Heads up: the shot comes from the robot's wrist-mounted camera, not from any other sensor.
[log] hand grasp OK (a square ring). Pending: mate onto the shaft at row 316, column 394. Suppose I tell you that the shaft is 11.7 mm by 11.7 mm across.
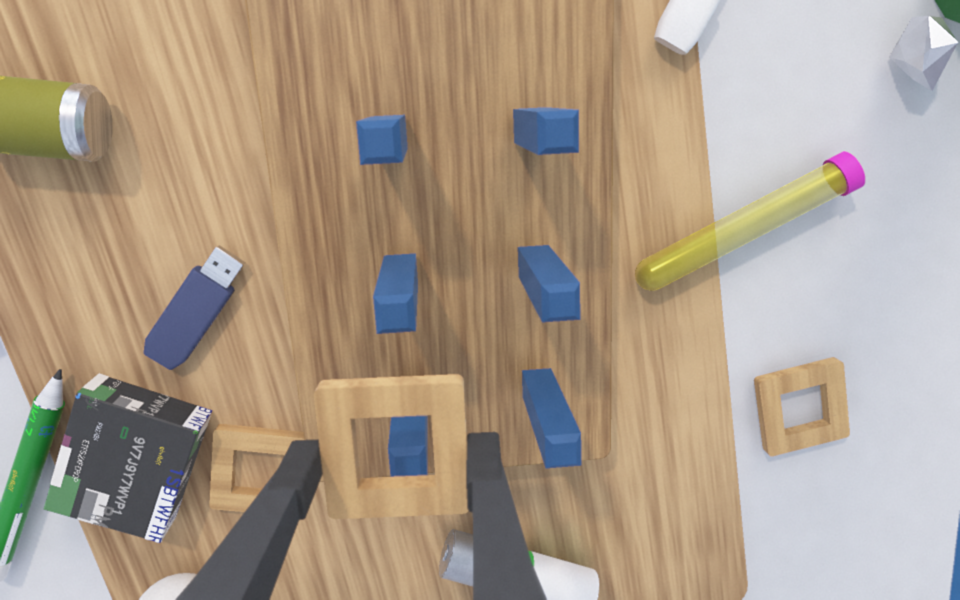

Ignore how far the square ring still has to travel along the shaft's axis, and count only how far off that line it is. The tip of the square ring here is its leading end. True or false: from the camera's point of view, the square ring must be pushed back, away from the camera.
False
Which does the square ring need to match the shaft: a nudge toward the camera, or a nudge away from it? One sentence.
It needs a nudge toward the camera.
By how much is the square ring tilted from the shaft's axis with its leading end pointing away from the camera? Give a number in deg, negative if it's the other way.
-1
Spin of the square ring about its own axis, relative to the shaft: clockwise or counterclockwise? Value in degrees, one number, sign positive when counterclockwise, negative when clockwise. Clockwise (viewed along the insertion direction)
0
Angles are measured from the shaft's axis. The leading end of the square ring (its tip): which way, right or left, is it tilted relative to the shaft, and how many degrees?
Right, 3°
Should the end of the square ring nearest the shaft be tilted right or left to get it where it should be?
left
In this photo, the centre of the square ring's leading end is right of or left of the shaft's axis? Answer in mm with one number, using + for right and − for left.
4.4
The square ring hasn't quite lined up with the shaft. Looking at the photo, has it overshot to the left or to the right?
It has overshot to the right.
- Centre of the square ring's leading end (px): (396, 442)
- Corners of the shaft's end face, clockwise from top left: (380, 304), (406, 302), (408, 327), (382, 329)
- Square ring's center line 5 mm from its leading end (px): (394, 451)
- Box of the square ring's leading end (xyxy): [317, 373, 469, 507]
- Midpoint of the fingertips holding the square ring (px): (396, 450)
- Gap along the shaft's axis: 25.0 mm
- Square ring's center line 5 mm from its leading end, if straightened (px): (395, 451)
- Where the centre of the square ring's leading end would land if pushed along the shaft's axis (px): (399, 402)
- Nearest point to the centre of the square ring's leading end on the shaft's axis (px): (390, 345)
